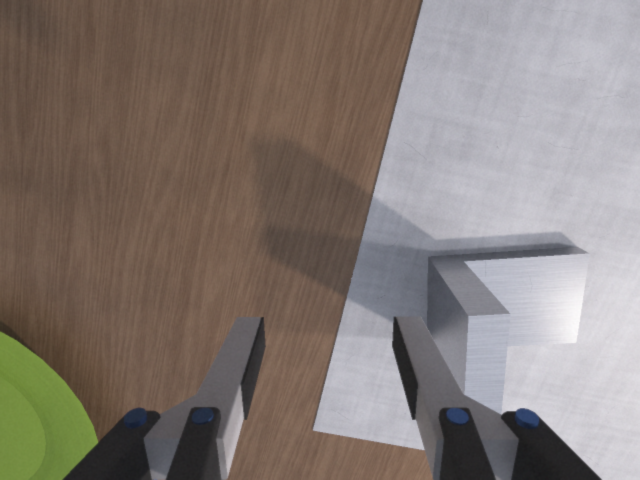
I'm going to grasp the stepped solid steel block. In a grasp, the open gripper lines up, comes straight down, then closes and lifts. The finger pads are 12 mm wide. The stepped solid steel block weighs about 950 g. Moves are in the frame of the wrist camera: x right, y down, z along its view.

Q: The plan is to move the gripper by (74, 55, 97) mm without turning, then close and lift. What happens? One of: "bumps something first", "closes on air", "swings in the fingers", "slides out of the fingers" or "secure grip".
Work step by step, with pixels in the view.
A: Open fingertips: (411, 386) and (486, 386)
Their height above the table: 28 mm
Way in: clear.
Between the pads: nothing. They close 7 mm to the side of it.
Answer: closes on air

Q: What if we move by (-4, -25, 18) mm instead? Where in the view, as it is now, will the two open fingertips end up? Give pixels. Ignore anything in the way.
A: (261, 257) and (373, 256)

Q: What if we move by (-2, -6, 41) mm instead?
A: (273, 297) and (371, 296)

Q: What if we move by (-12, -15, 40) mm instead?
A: (249, 277) and (348, 277)

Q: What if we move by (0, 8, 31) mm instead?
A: (275, 333) and (378, 332)
